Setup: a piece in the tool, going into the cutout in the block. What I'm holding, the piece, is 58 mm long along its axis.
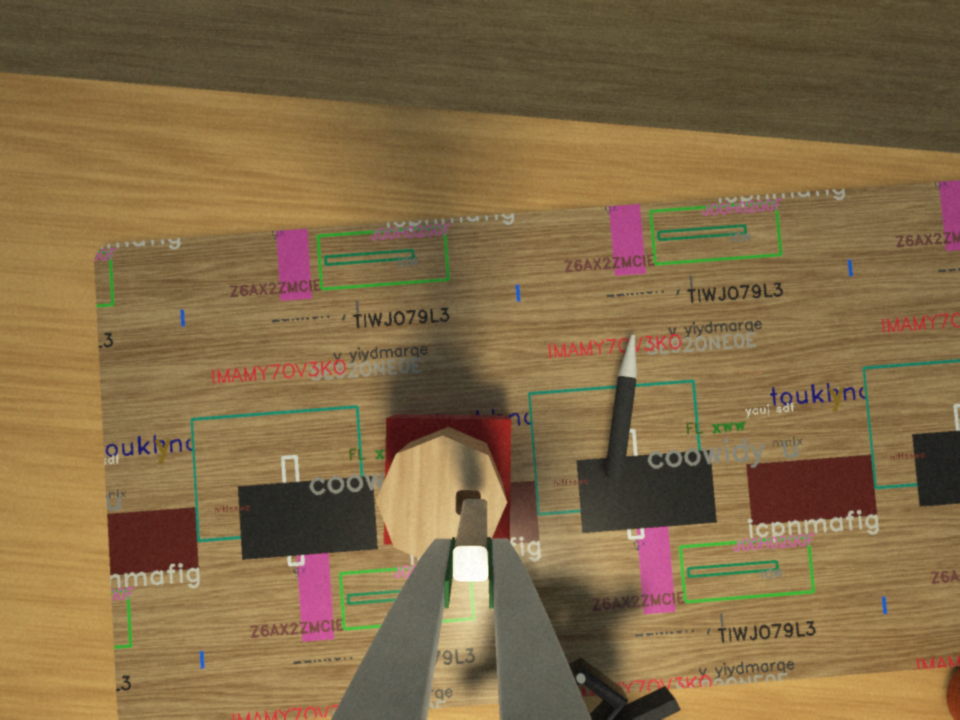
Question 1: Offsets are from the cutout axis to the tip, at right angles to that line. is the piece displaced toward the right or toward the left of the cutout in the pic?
toward the right
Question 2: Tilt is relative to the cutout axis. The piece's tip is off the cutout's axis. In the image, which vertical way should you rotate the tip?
Down
